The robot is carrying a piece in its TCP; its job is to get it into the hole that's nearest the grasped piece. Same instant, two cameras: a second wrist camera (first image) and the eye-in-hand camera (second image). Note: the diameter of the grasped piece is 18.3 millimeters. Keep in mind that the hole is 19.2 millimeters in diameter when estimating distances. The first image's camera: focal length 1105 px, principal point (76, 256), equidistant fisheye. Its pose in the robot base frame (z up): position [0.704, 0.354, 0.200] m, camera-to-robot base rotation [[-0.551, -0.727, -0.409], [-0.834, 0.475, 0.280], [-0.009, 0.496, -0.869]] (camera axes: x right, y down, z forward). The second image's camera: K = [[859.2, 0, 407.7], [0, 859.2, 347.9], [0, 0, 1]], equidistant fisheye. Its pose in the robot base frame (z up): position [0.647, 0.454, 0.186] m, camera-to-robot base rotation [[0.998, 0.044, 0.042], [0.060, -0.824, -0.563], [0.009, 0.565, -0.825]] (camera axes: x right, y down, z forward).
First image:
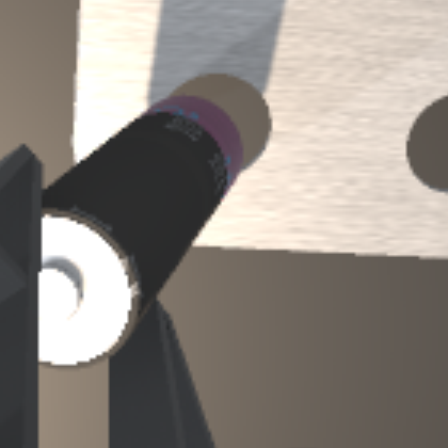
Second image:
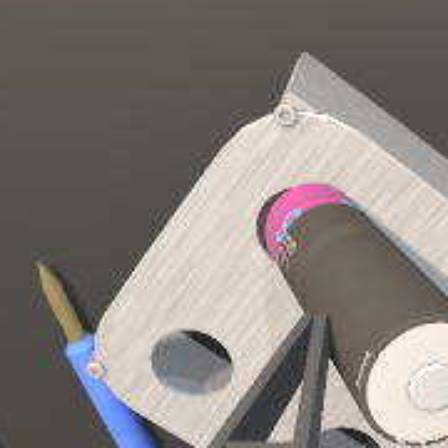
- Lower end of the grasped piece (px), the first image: (186, 151)
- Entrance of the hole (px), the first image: (214, 127)
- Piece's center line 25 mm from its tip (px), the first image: (148, 192)
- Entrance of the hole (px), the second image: (302, 230)
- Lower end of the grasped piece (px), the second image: (311, 228)
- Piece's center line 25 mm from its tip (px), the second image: (345, 273)
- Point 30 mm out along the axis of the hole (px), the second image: (286, 308)
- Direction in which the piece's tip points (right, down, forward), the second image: [-0.32, -0.42, 0.85]
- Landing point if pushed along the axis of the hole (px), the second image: (315, 209)
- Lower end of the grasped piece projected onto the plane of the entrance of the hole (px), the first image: (182, 130)

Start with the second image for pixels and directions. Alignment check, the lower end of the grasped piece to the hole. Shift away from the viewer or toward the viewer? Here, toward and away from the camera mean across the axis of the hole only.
Away

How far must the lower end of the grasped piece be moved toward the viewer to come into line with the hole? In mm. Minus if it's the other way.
-5

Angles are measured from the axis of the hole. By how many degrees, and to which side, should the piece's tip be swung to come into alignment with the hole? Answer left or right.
16.0 degrees, right

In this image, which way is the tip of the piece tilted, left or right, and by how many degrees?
Left, 16.0 degrees

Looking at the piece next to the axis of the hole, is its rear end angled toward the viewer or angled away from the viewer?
Toward

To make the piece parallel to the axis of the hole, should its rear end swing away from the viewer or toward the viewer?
Away

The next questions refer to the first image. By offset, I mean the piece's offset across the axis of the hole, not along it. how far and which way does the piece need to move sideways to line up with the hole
5 mm right

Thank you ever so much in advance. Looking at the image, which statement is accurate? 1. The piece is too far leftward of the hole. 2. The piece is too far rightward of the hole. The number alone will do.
1
